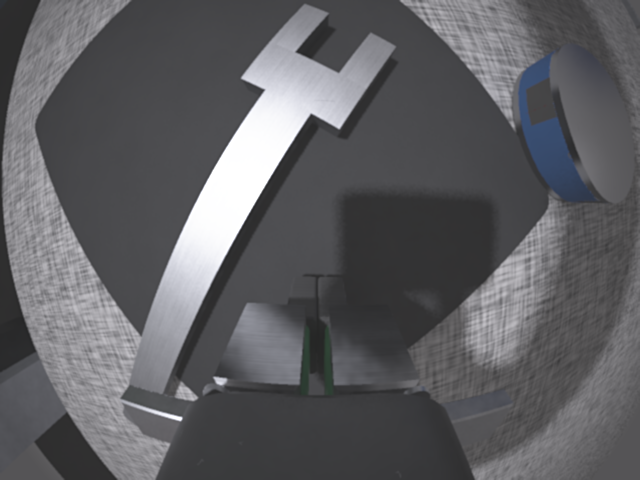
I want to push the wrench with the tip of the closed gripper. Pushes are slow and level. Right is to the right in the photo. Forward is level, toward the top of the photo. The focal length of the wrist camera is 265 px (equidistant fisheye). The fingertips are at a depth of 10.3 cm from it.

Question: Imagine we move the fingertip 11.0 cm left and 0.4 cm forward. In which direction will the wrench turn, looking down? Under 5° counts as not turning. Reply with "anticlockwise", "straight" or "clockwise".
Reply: clockwise

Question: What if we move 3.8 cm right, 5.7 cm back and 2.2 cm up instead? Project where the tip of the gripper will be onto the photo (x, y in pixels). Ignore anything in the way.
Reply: (406, 436)

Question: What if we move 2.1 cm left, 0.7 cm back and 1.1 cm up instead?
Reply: (260, 329)

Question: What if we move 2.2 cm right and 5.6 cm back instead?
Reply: (362, 407)
